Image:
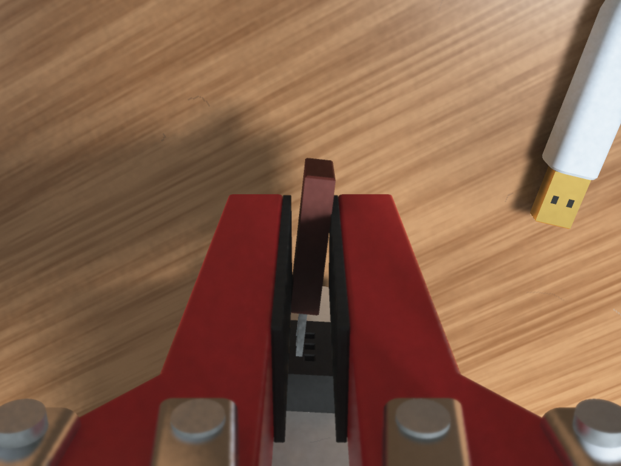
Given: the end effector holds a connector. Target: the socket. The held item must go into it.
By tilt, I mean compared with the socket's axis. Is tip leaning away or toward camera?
toward
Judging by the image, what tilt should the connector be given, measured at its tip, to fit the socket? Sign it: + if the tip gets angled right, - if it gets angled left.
3°
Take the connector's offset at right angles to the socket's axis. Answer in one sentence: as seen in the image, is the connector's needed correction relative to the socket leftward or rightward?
Its needed correction is rightward.
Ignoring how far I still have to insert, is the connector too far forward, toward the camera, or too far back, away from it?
It's too far forward.
